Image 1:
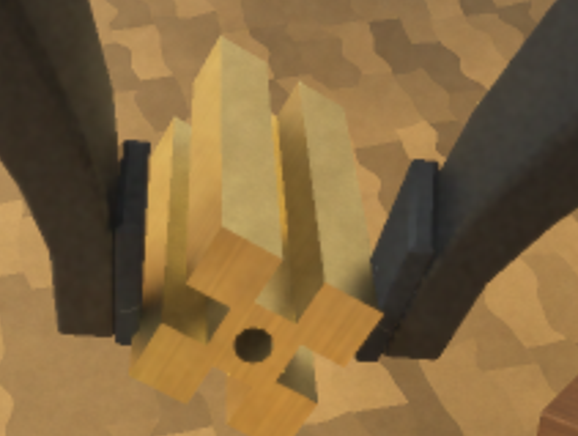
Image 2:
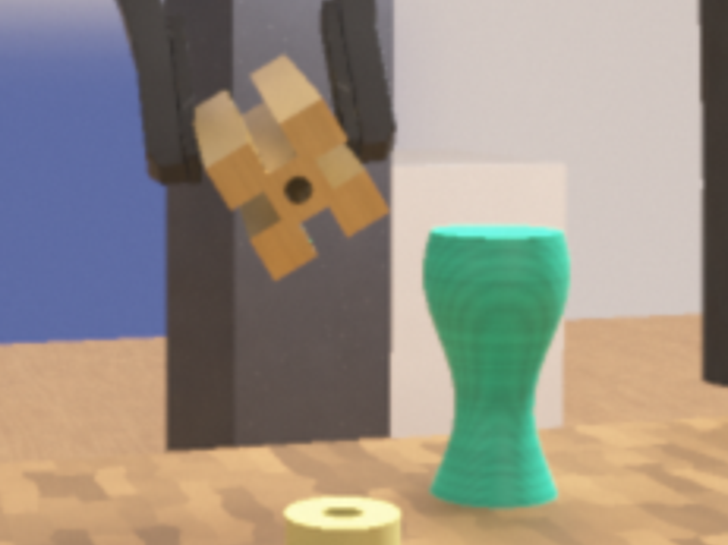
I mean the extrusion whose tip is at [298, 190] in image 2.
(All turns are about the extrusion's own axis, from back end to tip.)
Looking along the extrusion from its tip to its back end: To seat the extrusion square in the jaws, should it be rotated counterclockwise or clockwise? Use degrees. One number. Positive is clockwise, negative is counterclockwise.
25
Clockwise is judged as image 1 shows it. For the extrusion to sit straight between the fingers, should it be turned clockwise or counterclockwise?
Counterclockwise
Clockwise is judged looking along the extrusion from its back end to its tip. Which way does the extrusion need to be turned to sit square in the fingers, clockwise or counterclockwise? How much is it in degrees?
Counterclockwise, 25°
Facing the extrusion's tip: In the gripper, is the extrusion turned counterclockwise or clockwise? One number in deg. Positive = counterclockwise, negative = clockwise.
25
